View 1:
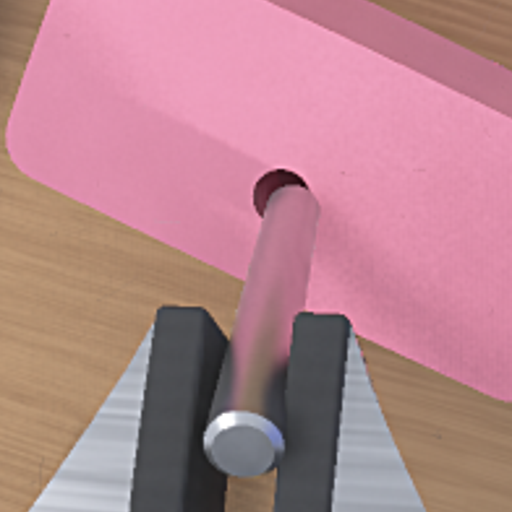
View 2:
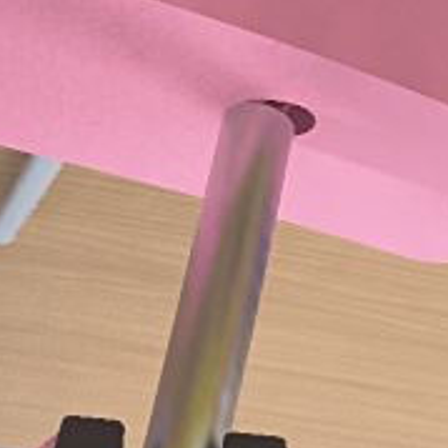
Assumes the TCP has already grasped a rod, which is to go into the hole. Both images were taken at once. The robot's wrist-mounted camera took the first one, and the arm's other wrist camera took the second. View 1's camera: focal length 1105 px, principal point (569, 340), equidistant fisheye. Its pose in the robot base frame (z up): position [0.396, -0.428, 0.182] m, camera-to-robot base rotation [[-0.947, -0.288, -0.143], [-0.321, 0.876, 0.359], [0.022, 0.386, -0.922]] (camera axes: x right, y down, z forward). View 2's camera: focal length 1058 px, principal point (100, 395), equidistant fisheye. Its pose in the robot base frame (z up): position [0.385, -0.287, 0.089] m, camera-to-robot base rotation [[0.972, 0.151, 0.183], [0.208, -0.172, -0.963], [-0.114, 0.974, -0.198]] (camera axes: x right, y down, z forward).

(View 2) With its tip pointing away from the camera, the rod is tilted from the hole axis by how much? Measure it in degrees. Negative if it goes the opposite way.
6
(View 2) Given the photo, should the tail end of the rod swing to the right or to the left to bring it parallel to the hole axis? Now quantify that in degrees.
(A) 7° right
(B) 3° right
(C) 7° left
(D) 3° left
A
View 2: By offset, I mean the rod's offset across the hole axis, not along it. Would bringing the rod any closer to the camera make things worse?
Yes
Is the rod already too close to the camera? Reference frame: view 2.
Yes
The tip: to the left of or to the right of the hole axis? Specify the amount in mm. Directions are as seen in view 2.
1.7 mm left
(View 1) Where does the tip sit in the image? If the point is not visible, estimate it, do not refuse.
(293, 208)
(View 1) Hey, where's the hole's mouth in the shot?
(281, 198)
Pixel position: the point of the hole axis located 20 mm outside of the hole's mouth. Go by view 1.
(245, 242)
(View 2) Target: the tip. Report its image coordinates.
(259, 117)
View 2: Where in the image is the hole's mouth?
(276, 119)
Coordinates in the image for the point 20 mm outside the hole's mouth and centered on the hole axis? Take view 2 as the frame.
(263, 302)
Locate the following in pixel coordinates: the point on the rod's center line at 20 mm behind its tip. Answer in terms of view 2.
(221, 291)
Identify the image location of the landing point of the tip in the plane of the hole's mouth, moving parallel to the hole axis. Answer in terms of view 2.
(260, 112)
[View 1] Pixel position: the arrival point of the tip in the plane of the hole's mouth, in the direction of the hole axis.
(294, 207)
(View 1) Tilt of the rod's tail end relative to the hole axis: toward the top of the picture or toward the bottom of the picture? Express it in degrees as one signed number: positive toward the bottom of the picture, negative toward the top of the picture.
6
